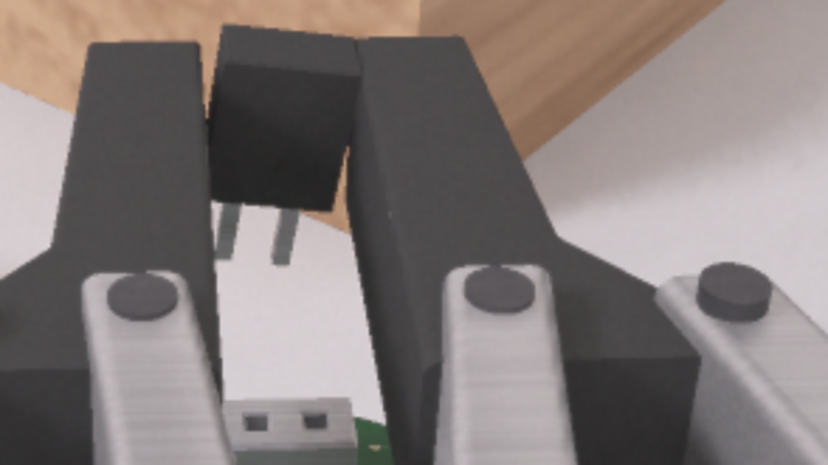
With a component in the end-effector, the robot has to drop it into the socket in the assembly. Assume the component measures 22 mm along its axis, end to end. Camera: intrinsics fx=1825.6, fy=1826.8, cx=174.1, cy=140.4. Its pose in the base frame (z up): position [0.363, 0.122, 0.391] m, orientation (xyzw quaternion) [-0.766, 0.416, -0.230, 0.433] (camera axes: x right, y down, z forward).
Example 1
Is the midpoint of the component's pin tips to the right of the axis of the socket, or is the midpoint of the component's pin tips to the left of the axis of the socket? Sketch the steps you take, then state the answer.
Bottom at x=251, y=258, socket at x=286, y=420
Gap along the axis ≈ 10.6 mm
Pushed straight in, it lands at x=249, y=354
Its miss has a component of 38.7 px to the left
Scale that way ≈ 11.3 px/mm
Offset = 38.7 / 11.3 = 3.4 mm
So: Left
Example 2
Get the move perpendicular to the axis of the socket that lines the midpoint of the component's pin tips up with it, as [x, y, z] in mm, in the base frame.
[-6.2, -7.5, 0.0]
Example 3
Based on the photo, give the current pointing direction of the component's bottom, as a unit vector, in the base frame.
[-0.04, 0.14, -0.99]
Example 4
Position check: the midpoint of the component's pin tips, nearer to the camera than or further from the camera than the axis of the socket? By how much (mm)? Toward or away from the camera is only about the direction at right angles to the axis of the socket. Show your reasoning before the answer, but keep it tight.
Bottom at x=251, y=258, socket at x=286, y=420
Gap along the axis ≈ 10.6 mm
Pushed straight in, it lands at x=249, y=354
Its miss has a component of 65.0 px further from the camera
Scale that way ≈ 7.15 px/mm
Offset = 65.0 / 7.15 = 9.1 mm
So: Further, 9.1 mm
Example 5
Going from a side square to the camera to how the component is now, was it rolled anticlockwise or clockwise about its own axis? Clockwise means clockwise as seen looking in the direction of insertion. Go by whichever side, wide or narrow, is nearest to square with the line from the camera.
Anticlockwise
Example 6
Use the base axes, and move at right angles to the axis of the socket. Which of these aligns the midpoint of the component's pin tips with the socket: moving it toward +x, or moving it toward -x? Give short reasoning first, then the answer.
Move to the right ≈ 3.4 mm, along [0.50, -0.87, 0.00]
Move further from the camera ≈ -9.1 mm, along [0.87, 0.50, 0.00]
x: 3.4 × 0.5 + -9.1 × 0.87 = -6.2 mm
So: -x
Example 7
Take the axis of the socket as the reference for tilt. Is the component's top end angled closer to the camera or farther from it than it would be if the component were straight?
It's angled closer to the camera.
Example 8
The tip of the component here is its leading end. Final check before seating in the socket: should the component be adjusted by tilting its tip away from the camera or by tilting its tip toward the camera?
It should be adjusted by tilting its tip 2° toward the camera.
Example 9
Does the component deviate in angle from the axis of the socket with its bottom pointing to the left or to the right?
Left
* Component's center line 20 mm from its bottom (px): x=288, y=64
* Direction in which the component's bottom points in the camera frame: [-0.13, 0.83, 0.55]
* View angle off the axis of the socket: 50°
